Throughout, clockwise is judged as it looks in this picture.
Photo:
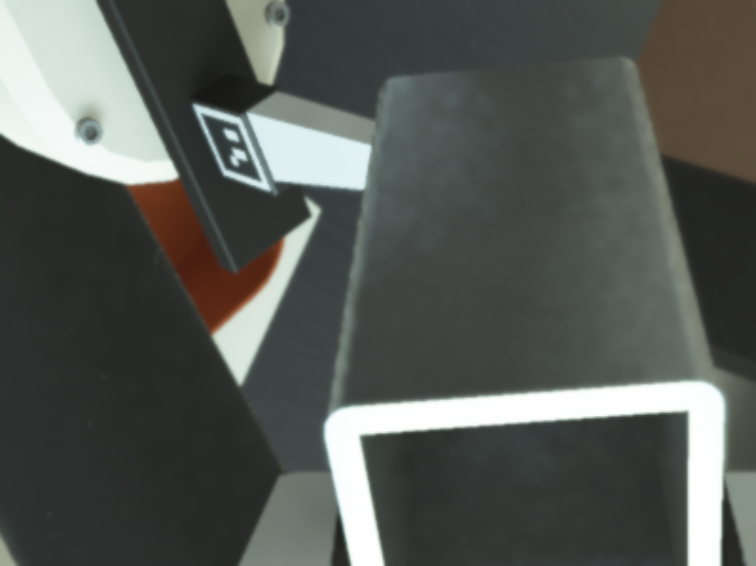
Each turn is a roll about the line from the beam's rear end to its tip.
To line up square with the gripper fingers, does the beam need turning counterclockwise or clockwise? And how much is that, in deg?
Clockwise, 6°
